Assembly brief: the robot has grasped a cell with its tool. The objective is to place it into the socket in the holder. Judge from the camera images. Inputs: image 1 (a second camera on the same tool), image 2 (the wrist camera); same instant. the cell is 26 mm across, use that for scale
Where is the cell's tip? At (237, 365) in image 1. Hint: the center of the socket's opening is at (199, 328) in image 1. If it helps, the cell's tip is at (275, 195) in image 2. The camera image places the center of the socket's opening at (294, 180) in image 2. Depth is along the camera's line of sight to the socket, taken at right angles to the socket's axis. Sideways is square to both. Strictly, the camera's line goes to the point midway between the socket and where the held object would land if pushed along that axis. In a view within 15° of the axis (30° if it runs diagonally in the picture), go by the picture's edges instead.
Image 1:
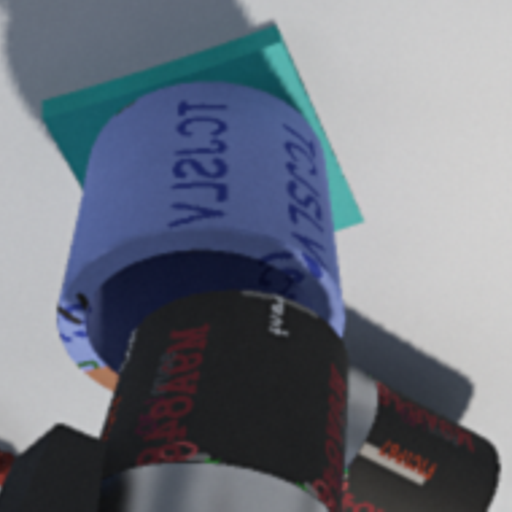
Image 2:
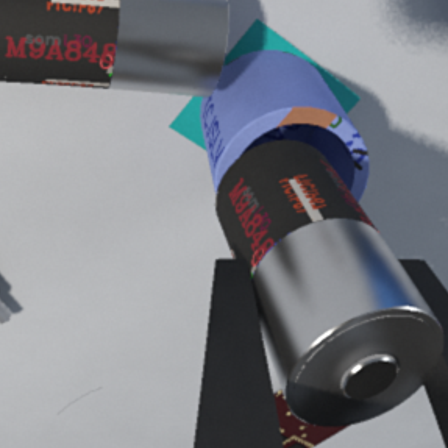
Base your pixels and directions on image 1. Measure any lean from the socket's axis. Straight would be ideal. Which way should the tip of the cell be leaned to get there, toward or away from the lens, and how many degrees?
Toward the lens, 2.4°

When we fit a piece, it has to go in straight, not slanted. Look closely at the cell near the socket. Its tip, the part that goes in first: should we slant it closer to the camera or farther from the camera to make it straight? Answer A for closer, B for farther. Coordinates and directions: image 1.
A

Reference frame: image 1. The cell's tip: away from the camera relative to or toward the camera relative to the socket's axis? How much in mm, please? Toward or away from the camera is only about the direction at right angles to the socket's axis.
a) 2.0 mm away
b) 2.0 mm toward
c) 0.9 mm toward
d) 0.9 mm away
a

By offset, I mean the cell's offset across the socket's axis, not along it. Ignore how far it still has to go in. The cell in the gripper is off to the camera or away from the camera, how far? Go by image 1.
Away from the camera, 2.0 mm.

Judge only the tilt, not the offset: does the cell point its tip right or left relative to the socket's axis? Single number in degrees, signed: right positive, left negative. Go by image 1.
5.8

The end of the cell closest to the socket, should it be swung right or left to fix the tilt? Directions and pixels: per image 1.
It should be swung left.
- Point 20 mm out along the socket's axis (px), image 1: (192, 447)
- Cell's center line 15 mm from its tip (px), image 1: (221, 452)
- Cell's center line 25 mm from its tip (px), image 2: (315, 270)
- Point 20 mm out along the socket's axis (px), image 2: (315, 236)
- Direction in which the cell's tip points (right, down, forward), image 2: [-0.10, -0.57, 0.82]
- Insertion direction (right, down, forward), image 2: [0.00, -0.59, 0.81]
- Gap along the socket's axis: 4.6 mm
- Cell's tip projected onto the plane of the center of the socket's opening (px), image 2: (271, 183)
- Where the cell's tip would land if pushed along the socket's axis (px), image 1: (237, 339)

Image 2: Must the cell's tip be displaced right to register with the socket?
Yes

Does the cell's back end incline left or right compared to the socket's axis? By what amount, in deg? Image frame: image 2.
Right, 6.1°

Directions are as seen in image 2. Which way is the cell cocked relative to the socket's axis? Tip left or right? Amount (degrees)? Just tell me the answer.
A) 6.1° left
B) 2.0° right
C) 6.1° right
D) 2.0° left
A
